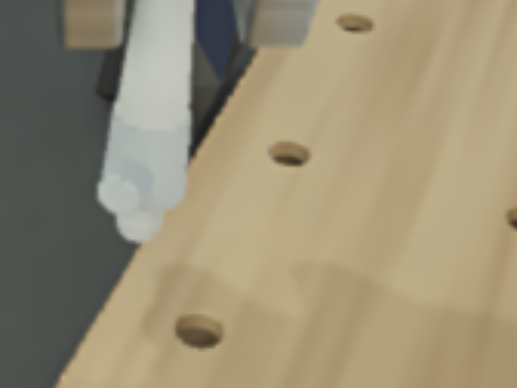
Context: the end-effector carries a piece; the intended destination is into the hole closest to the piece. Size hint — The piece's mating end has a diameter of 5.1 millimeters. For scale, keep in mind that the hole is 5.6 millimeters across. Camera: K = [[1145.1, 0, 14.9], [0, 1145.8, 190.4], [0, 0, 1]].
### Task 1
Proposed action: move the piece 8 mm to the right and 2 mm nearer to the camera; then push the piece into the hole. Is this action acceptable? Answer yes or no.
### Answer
No. Tilt the piece's rear end 5 degrees nearer to the camera, pivoting on its bottom. Then make that move, and slide it straight in.
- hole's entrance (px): (199, 329)
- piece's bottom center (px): (138, 229)
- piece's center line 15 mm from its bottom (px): (151, 117)
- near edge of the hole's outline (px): (198, 347)
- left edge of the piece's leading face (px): (119, 227)
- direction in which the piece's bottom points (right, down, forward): [-0.03, 0.80, 0.59]
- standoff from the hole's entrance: 13 mm
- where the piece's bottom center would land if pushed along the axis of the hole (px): (132, 309)
